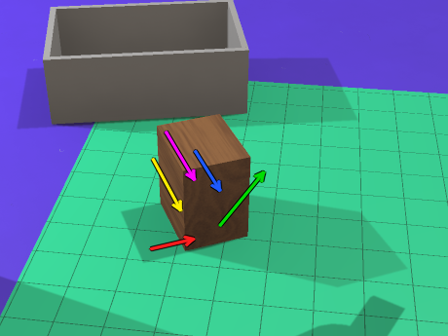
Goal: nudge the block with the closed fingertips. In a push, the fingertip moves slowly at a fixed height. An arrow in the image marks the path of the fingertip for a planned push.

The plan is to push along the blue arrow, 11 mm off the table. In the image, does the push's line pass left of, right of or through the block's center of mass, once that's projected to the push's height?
Right of it

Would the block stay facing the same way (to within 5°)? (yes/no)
no
